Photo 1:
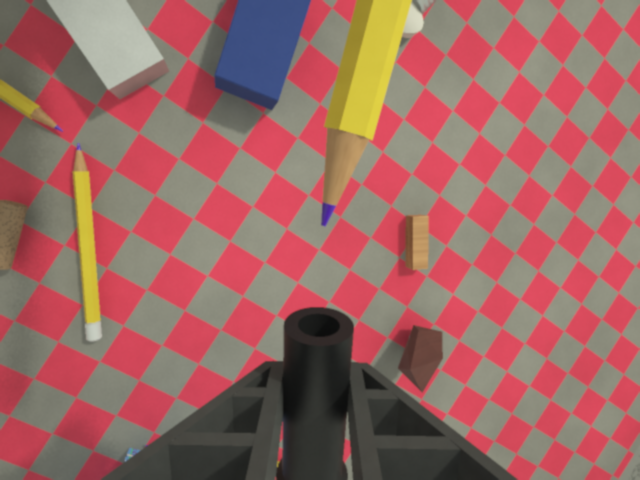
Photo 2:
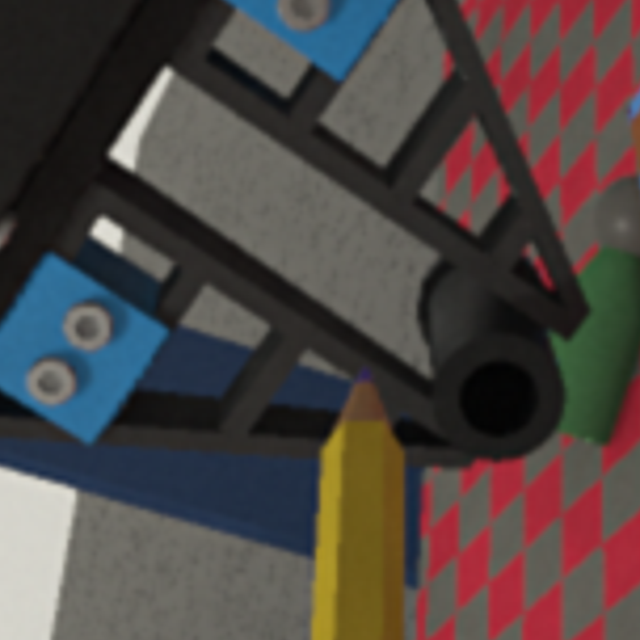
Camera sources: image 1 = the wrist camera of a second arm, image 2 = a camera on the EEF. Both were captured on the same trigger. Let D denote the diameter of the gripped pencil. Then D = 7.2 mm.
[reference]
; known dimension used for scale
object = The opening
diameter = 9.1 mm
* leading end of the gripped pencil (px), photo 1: (323, 225)
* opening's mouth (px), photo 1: (318, 324)
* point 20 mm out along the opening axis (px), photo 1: (323, 237)
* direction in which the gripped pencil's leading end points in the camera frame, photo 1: [-0.26, 0.95, 0.19]
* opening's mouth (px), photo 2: (498, 398)
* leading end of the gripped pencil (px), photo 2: (365, 372)
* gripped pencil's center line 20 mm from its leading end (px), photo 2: (361, 490)
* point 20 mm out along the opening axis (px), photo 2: (508, 452)
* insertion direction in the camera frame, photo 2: [0.06, -0.36, 0.93]
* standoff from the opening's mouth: 28.7 mm
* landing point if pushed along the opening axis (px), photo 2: (371, 304)
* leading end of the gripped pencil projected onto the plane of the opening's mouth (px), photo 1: (316, 382)
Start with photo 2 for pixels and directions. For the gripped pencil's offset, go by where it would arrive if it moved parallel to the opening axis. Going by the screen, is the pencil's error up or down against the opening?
The error is up on the screen.
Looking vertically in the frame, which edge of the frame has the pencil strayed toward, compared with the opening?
The top edge
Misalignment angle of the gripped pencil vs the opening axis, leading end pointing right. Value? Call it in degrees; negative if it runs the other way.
-1
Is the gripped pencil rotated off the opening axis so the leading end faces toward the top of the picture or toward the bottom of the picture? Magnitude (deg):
16° up
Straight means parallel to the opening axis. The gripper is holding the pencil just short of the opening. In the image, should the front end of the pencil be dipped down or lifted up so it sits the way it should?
down
